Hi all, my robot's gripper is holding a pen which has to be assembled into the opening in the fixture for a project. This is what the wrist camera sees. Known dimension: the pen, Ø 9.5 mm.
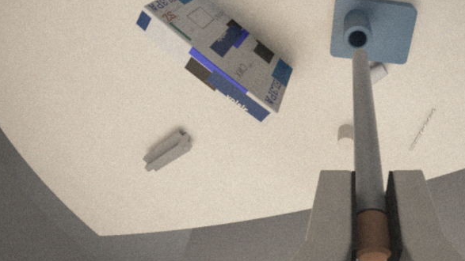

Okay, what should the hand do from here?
It's lined up and straight, so slide it straight in.
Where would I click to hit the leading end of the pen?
[359, 47]
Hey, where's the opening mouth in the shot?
[357, 39]
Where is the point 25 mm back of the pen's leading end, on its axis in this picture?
[360, 65]
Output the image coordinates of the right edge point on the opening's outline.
[366, 38]
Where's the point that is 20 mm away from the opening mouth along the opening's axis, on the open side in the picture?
[358, 51]
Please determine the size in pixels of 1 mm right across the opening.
1.5
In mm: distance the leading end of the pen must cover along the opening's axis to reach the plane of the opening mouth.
13.6 mm
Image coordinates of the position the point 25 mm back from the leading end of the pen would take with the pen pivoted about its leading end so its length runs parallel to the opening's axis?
[360, 65]
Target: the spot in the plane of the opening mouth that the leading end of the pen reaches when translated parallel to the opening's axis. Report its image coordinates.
[358, 40]
